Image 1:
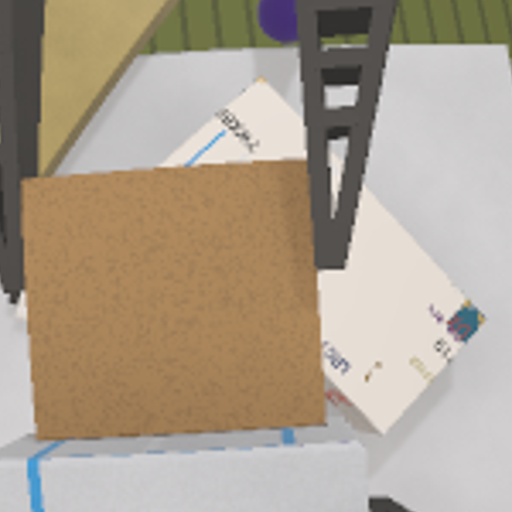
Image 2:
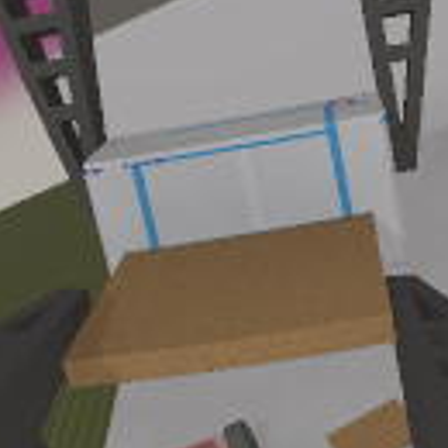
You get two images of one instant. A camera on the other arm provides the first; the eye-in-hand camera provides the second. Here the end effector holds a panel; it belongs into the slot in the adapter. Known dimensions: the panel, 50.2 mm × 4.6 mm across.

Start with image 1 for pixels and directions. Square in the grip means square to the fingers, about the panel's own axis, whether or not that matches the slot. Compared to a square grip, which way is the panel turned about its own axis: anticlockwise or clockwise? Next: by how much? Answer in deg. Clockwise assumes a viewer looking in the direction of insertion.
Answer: 7 deg anticlockwise
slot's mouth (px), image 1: (180, 433)
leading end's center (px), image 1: (180, 432)
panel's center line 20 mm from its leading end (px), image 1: (172, 316)
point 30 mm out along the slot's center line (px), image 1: (168, 258)
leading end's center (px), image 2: (247, 246)
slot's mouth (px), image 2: (247, 245)
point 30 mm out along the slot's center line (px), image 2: (233, 310)
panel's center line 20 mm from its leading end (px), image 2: (239, 287)
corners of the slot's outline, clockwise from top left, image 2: (122, 252), (372, 211), (377, 235), (128, 275)
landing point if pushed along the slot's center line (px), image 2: (247, 246)
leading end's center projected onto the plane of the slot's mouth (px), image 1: (180, 433)
